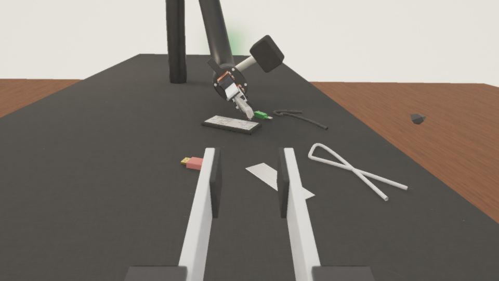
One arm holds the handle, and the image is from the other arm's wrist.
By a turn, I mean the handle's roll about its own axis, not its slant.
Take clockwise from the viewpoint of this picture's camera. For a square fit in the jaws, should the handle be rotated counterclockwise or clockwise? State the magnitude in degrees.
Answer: Counterclockwise, 18°
